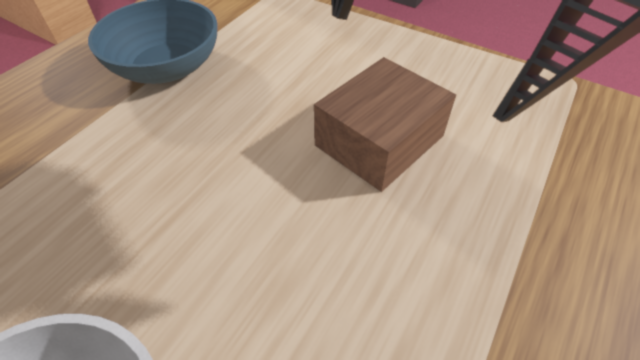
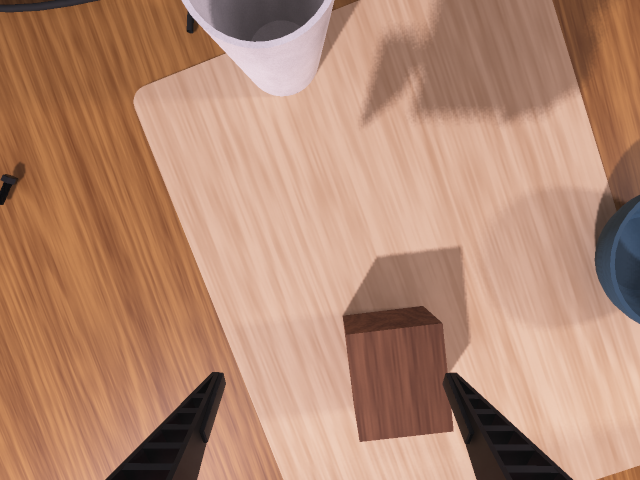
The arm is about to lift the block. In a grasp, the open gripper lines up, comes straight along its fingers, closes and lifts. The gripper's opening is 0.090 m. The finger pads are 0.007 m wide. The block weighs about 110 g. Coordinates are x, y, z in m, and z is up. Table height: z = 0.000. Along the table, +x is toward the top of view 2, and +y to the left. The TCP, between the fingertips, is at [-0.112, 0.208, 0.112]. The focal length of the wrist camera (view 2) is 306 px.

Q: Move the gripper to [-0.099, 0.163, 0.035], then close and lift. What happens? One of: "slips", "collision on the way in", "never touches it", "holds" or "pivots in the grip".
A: never touches it
